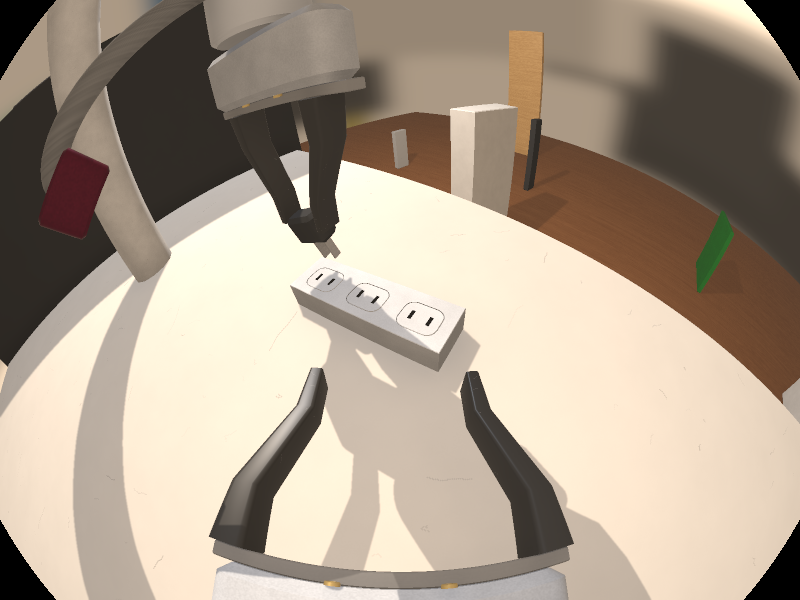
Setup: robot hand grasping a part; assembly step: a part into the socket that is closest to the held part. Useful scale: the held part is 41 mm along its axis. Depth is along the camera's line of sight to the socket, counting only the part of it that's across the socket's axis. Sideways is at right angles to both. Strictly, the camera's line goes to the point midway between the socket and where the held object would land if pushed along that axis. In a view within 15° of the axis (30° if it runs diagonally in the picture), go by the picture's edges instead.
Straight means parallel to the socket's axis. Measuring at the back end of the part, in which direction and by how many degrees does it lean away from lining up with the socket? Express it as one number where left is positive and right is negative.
+17°
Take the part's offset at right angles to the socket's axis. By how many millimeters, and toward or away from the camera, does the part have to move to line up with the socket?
7.4 mm toward the camera.
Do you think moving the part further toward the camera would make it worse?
No
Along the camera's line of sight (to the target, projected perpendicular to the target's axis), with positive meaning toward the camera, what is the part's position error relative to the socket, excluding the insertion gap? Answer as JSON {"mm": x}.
{"mm": -7.4}
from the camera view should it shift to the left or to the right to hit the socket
to the left
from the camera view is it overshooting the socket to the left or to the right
to the right
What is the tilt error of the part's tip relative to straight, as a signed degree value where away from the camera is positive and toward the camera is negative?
-8°
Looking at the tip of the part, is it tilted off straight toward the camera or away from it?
Toward
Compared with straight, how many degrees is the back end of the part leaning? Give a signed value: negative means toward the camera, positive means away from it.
+8°
